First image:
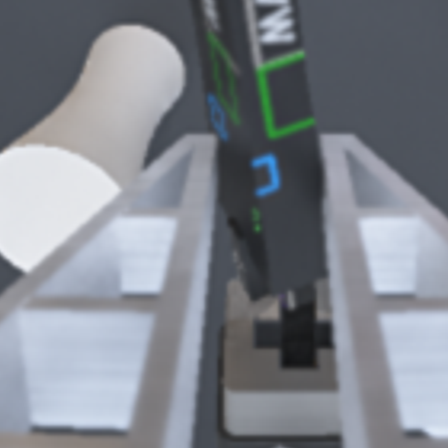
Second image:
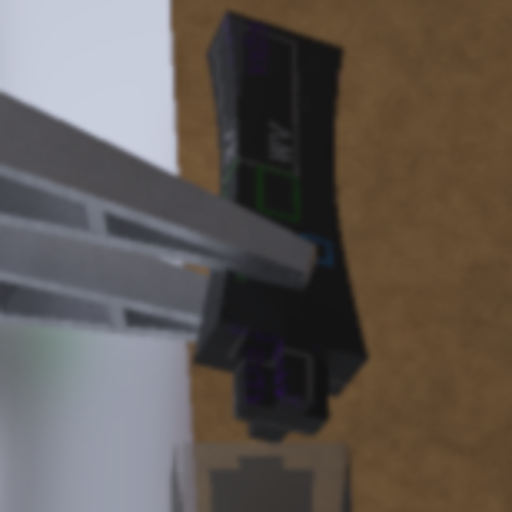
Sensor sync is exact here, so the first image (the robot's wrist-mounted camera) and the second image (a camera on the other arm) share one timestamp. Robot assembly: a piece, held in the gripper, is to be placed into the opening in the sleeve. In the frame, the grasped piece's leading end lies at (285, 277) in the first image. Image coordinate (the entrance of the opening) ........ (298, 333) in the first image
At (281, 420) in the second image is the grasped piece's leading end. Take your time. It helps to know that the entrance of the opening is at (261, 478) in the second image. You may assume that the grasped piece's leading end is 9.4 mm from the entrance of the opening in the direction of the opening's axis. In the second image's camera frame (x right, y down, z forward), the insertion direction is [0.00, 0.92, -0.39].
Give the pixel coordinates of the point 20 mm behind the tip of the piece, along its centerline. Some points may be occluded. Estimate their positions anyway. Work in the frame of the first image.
(268, 174)

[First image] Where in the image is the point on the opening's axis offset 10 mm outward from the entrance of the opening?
(299, 288)

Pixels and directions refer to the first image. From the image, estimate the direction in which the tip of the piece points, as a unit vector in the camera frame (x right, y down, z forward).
[0.12, 0.80, 0.58]

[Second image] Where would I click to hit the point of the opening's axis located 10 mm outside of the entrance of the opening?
(261, 409)

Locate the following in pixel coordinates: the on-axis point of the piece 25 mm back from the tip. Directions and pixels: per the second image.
(279, 278)

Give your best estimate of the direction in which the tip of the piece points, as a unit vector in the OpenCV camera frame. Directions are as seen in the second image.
[0.00, 0.87, -0.49]

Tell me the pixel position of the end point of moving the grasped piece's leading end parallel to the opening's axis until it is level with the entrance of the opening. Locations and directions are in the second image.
(281, 484)

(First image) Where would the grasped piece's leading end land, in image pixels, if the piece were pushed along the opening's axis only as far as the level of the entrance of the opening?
(284, 319)

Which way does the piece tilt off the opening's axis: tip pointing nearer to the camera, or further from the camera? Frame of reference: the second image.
Nearer

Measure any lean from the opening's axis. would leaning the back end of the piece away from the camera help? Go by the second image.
no

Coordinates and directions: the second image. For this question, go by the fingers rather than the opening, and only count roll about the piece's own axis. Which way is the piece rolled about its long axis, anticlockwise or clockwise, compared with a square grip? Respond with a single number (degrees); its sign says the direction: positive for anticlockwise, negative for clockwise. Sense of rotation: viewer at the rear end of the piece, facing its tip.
23

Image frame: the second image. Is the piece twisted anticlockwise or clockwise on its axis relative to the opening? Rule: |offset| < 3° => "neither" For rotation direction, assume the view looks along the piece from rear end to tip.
Anticlockwise

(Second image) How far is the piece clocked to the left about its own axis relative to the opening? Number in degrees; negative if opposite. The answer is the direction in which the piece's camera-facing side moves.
-23

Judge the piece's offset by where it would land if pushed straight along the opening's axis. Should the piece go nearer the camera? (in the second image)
Yes

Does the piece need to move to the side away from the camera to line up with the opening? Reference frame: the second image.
No

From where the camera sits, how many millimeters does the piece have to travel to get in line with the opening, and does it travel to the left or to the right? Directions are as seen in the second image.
3 mm, to the left

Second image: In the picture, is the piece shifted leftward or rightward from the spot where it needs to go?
It's shifted rightward.

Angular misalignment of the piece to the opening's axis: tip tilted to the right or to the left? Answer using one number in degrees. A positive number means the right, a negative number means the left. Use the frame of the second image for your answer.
0

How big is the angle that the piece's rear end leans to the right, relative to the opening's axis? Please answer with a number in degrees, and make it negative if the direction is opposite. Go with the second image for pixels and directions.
0
